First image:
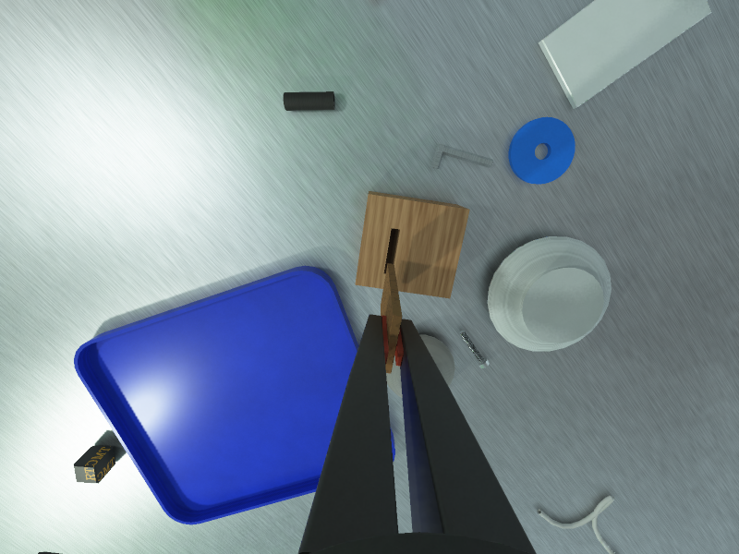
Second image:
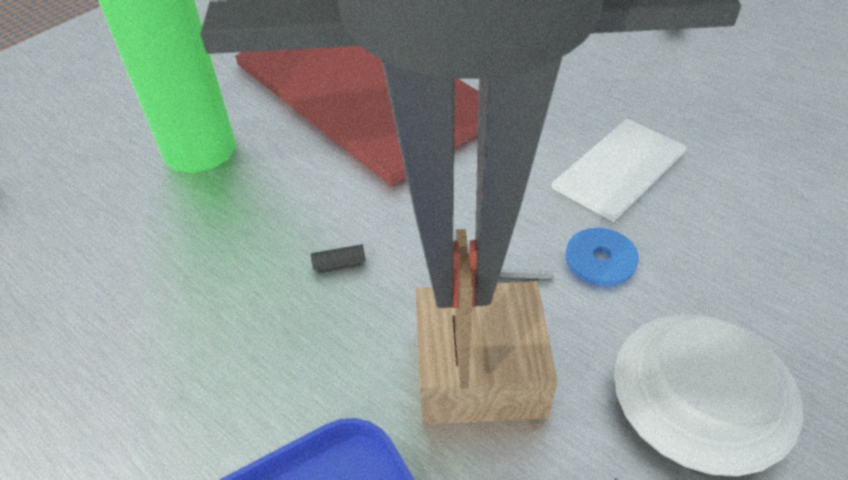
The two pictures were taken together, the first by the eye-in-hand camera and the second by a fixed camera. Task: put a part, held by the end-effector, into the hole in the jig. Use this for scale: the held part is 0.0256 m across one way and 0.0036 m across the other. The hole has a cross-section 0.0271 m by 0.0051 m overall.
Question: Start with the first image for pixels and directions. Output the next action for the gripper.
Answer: Tilt the part's tail end 3° toward the top of the picture, pivoting on its tip. Shift the part 2.9 mm to the right and 16.9 mm toward the top of the picture. Then slide it straight in.
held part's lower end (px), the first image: [387, 285]
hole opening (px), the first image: [391, 251]
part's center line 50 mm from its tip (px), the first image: [390, 324]
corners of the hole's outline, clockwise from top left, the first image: [391, 228], [400, 229], [392, 274], [383, 273]
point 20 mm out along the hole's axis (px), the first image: [393, 259]
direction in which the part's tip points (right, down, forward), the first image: [0.02, -0.32, 0.95]
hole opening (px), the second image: [459, 339]
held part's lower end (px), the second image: [461, 360]
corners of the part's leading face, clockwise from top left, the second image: [455, 334], [463, 333], [468, 388], [459, 389]
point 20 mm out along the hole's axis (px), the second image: [459, 312]
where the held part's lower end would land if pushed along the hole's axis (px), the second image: [461, 373]
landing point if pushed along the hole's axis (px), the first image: [386, 279]
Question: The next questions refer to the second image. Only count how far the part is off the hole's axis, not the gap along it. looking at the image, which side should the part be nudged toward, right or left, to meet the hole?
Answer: left
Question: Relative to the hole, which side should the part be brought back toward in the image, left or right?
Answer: Left
